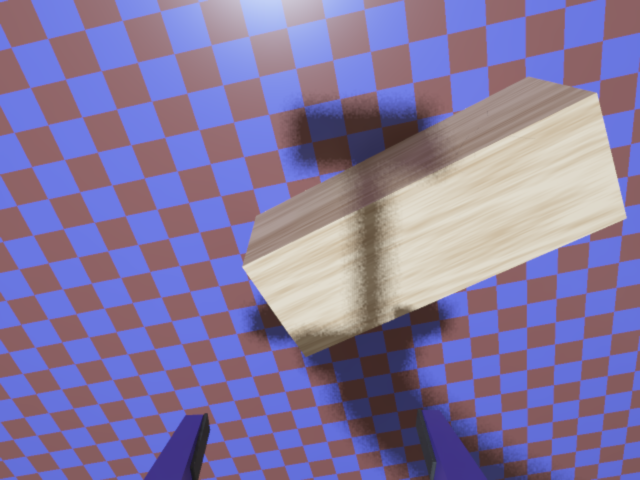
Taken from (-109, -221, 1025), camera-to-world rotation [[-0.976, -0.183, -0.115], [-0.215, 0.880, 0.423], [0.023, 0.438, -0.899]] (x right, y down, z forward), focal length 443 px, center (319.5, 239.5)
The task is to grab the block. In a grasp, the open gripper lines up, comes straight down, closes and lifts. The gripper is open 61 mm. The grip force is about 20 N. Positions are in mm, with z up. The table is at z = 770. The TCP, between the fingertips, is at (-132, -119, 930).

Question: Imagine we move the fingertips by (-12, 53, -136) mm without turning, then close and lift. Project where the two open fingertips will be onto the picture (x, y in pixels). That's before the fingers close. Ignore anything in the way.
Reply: (263, 308) and (360, 307)

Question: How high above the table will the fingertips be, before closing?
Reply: 24 mm

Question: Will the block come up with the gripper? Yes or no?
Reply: No
